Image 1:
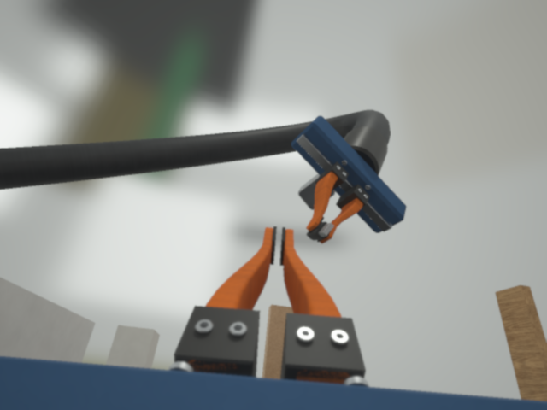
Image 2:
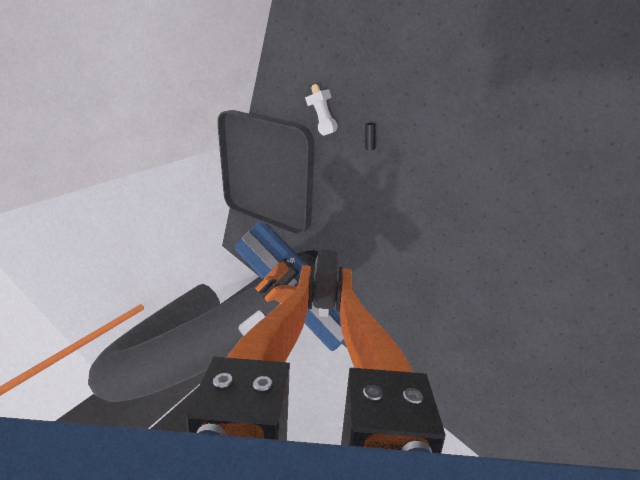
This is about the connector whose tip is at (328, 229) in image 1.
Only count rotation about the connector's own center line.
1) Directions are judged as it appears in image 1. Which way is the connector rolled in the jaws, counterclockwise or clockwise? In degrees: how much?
0 degrees
